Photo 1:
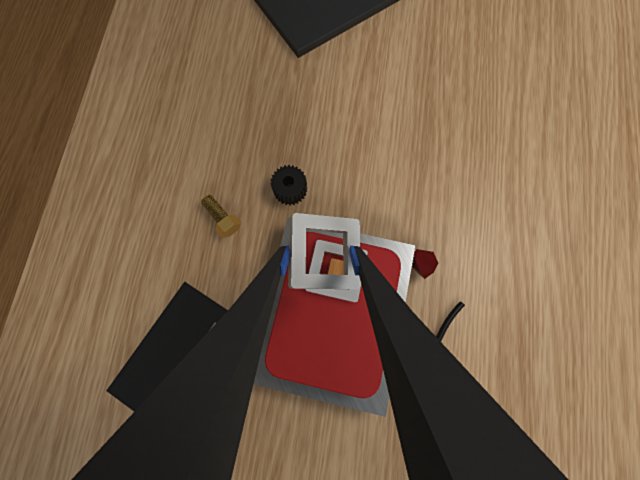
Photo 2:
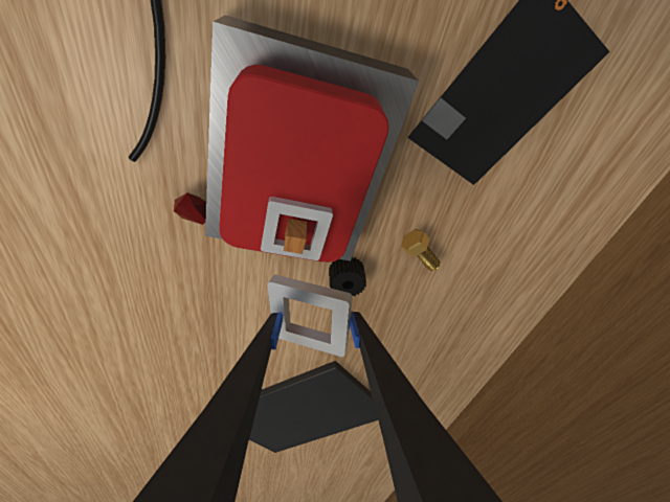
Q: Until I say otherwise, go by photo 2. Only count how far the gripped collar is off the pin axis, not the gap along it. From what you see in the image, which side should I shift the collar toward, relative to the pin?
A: The left
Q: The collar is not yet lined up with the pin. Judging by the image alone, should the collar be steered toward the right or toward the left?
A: Toward the left
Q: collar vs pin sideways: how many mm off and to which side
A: 8.4 mm, right
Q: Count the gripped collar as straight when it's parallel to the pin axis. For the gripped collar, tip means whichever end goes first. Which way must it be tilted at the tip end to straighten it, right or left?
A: left
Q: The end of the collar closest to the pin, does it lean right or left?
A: It leans right.
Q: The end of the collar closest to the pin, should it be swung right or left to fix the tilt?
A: It should be swung left.
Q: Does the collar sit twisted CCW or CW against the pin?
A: It sits twisted 13° CCW.
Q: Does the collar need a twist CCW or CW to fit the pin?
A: It needs a 13° twist CW.
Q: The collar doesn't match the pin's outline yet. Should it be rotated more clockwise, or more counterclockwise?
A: It should be rotated more clockwise.
